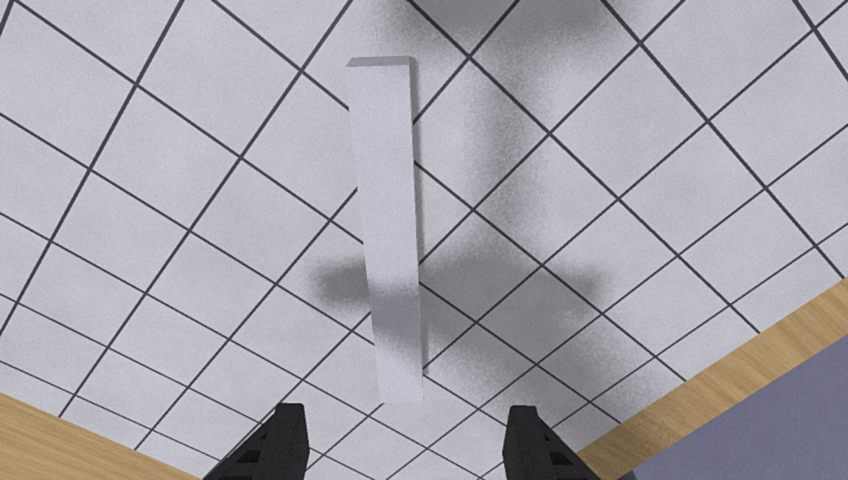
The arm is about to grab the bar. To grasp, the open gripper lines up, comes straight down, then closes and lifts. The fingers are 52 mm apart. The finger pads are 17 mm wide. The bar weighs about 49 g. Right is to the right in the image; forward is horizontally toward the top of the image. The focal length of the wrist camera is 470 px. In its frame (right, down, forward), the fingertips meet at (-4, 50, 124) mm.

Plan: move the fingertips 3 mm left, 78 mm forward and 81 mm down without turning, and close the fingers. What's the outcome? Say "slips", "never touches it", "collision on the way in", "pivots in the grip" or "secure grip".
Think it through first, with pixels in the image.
Open fingertips: (319, 62) and (476, 67)
Their height above the table: 5 mm
Way in: clear.
The fingers overlap it by 15 mm from their tips.
Width at the pads: 19 mm
Once gripped, the pads press on it head-on.
Weight: about 49 g
Center of mass: (392, 254), 69 mm horizontally from the middle of where it's gripped
The pads can hold that.
Answer: secure grip

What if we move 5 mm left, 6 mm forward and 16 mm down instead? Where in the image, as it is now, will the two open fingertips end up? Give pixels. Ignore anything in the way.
(297, 367) and (478, 370)

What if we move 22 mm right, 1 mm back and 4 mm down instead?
(394, 416) and (584, 418)

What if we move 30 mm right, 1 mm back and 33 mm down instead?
(421, 344) and (579, 346)

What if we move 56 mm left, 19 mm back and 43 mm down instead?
(181, 365) and (326, 367)
